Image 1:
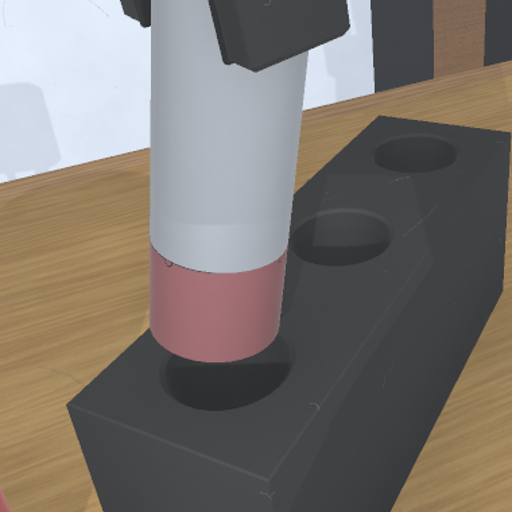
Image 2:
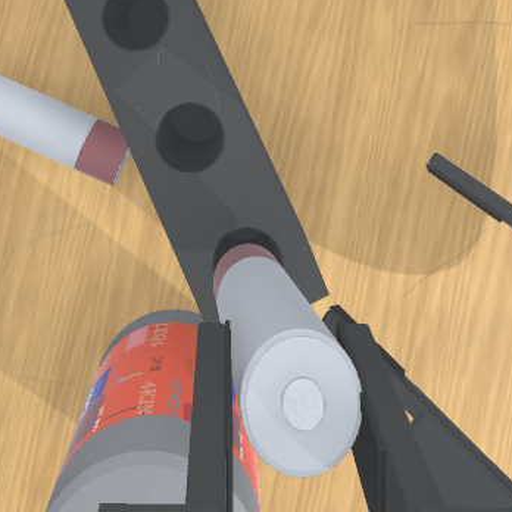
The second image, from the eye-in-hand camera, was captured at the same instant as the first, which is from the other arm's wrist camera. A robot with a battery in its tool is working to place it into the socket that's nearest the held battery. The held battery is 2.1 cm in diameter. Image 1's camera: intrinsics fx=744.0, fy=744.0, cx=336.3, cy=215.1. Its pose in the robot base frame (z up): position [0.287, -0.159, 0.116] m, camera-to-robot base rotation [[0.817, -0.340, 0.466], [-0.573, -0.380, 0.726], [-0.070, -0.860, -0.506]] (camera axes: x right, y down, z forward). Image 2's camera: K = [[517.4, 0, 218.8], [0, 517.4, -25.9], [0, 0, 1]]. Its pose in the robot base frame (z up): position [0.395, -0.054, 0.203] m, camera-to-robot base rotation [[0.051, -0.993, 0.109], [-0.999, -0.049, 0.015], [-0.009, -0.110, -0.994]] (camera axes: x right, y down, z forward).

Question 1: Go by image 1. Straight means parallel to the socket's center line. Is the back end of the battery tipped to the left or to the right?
right

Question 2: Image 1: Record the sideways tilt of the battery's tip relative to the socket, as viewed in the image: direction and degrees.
Left, 11.3°

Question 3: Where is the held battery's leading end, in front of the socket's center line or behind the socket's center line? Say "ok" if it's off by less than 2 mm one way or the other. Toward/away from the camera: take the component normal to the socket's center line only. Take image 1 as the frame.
ok
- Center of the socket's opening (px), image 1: x=227, y=360
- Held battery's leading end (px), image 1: x=215, y=322
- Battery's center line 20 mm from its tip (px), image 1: x=221, y=216
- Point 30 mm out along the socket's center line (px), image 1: x=199, y=209
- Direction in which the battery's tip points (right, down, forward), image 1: [-0.12, 0.88, 0.47]
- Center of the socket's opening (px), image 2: x=246, y=265
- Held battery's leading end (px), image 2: x=248, y=282
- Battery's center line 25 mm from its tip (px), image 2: x=261, y=310
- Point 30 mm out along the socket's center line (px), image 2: x=251, y=318
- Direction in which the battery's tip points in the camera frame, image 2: [-0.08, 0.28, 0.96]
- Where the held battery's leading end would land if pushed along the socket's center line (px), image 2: x=246, y=268
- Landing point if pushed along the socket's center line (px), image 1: x=223, y=363

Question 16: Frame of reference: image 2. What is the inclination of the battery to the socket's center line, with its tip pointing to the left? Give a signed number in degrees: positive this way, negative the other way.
5.8

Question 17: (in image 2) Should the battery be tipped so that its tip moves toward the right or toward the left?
Its tip should move toward the right.
